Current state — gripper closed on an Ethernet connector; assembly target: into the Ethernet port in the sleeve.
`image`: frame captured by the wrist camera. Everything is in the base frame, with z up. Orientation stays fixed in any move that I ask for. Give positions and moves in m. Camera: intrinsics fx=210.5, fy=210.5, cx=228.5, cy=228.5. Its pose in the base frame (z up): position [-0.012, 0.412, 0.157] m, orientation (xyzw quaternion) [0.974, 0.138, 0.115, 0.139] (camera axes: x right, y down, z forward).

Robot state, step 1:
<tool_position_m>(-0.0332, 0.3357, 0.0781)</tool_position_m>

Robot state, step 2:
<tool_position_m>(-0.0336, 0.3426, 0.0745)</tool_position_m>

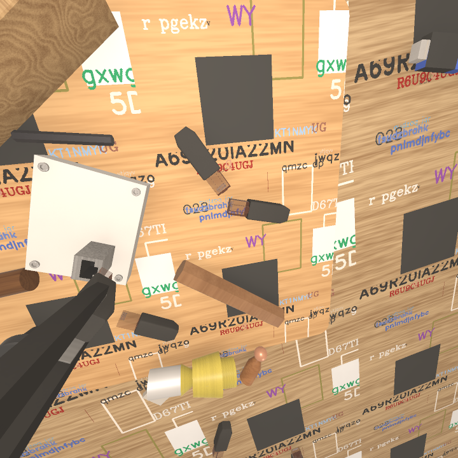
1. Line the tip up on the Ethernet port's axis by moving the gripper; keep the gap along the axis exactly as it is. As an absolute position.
(-0.0429, 0.3427, 0.0745)
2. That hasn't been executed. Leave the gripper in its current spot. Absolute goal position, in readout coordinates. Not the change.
(-0.0336, 0.3426, 0.0745)
